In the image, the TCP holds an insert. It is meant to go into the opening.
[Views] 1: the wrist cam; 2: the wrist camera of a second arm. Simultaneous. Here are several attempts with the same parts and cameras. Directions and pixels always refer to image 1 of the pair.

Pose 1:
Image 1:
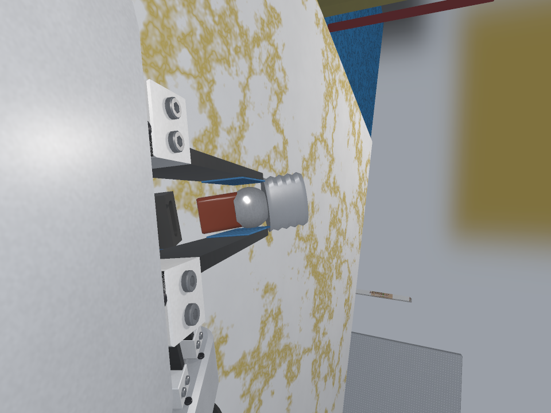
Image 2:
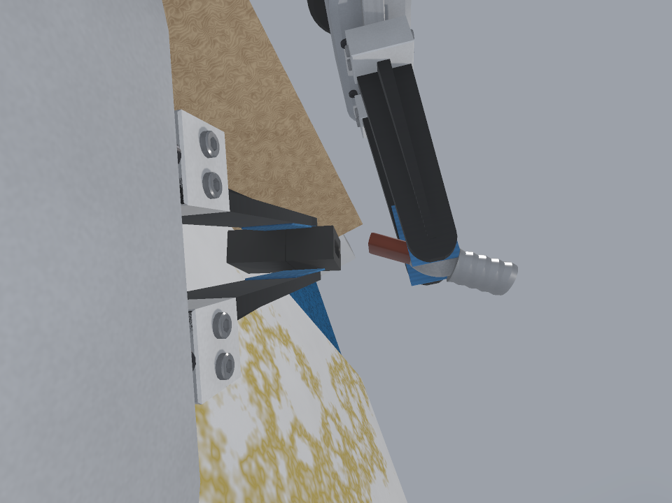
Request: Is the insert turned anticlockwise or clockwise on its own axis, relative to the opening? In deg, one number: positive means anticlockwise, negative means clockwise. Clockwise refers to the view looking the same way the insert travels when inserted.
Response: -3
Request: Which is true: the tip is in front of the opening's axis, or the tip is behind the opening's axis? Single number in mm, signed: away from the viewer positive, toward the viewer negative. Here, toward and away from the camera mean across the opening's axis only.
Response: -2
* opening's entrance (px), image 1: (173, 218)
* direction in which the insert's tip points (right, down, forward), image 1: [-0.95, 0.17, -0.25]

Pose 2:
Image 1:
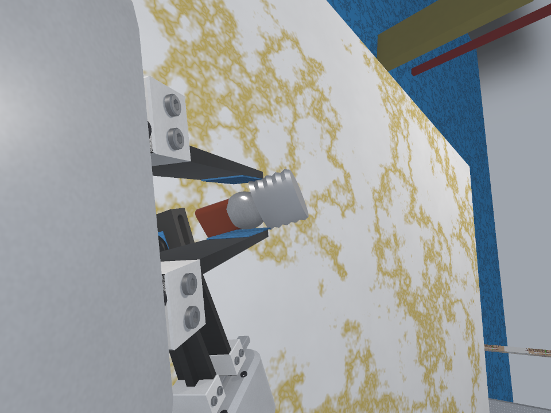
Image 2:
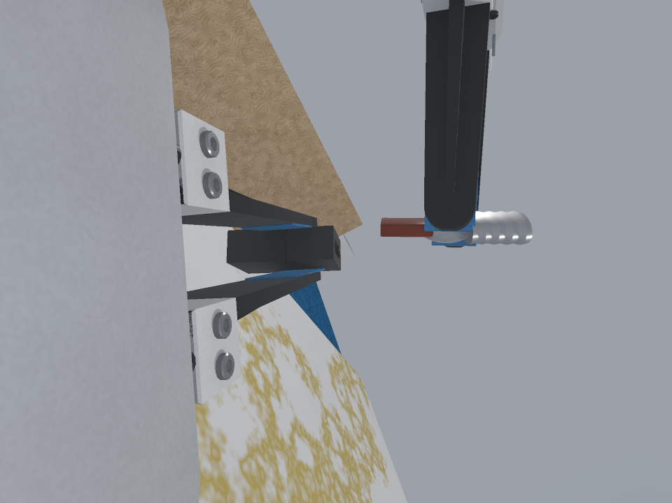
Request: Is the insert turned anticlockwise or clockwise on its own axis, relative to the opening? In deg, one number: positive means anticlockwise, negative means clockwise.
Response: +27
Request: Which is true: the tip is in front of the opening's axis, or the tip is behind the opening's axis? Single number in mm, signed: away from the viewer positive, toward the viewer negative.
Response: -9
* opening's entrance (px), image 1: (184, 230)
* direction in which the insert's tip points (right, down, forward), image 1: [-0.92, 0.28, 0.28]

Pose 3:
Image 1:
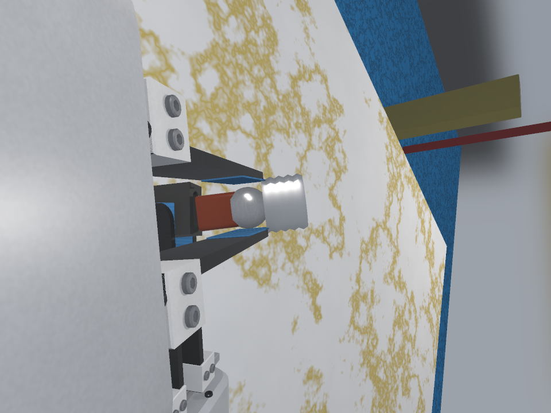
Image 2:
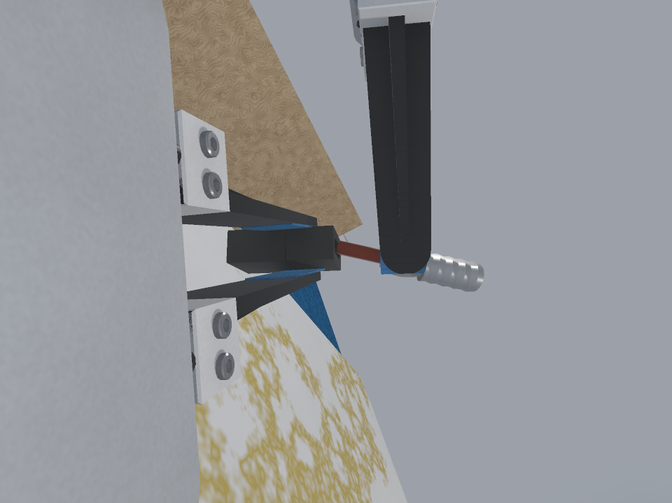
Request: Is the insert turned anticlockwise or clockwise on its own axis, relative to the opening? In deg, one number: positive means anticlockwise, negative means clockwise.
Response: +10
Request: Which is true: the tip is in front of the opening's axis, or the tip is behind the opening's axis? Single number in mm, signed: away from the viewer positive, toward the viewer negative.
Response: -1
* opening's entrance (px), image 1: (196, 209)
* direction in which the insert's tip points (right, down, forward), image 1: [-0.99, 0.12, -0.02]

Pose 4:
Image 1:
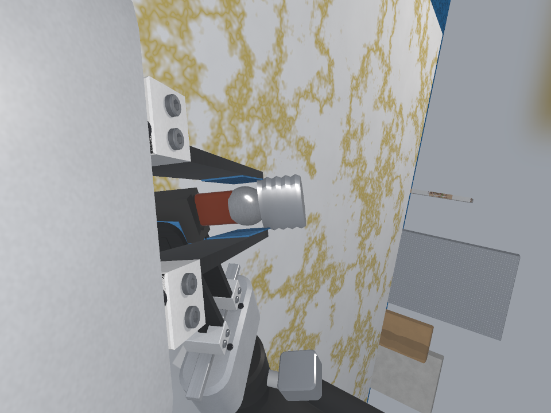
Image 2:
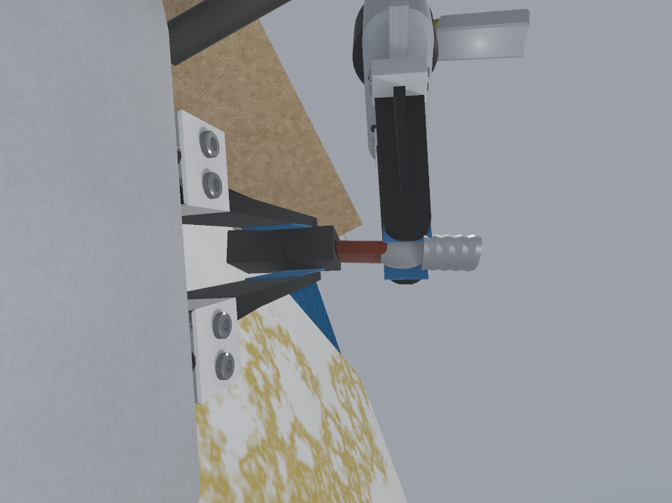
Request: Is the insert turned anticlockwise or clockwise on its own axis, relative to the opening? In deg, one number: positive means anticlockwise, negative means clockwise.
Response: -6
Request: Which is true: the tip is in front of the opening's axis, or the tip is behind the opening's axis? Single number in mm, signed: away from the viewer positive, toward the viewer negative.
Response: -1
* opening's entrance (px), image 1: (199, 215)
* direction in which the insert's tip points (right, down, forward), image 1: [-0.98, 0.08, 0.18]
